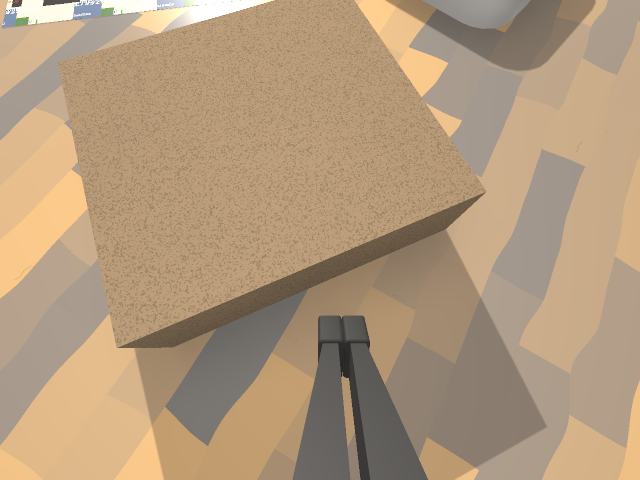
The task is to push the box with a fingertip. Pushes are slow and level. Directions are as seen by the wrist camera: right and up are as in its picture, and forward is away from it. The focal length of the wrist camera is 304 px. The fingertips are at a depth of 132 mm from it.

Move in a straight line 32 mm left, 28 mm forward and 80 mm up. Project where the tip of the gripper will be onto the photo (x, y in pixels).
[276, 165]

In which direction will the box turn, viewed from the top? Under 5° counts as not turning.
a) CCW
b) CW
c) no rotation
c

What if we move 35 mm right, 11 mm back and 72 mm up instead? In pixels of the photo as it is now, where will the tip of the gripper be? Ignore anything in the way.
[431, 161]

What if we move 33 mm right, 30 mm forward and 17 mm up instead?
[398, 283]

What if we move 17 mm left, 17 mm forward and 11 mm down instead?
[303, 345]

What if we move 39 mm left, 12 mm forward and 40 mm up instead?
[257, 241]
